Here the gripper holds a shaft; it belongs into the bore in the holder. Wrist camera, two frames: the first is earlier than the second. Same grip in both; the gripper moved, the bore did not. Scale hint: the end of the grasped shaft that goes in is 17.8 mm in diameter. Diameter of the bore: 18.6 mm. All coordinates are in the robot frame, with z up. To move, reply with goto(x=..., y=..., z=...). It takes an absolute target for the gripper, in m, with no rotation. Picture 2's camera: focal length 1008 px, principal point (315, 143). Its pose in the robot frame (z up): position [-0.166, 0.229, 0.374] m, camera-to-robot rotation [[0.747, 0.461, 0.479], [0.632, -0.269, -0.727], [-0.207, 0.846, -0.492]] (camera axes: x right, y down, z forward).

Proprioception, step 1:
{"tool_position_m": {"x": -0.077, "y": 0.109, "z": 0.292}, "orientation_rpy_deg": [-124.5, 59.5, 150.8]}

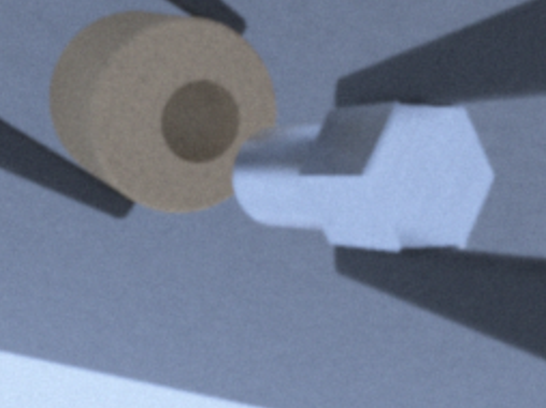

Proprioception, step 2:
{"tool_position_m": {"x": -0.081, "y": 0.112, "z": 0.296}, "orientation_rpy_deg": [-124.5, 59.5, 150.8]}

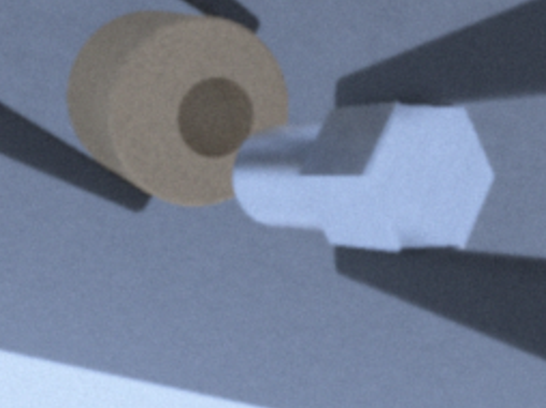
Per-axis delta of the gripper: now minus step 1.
{"x": -0.004, "y": 0.003, "z": 0.004}
